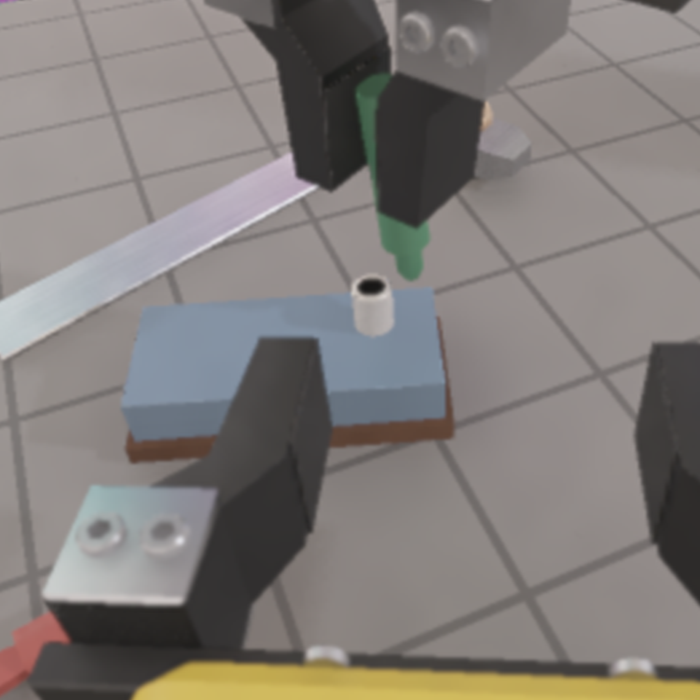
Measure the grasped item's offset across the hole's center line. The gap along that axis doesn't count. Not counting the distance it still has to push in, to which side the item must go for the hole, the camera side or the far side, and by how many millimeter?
To the camera side, 2 mm.

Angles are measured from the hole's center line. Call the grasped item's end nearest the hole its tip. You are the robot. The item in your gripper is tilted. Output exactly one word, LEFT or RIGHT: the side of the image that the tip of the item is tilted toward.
RIGHT

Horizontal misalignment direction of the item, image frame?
right

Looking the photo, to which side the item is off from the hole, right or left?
Right

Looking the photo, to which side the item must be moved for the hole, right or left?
Left
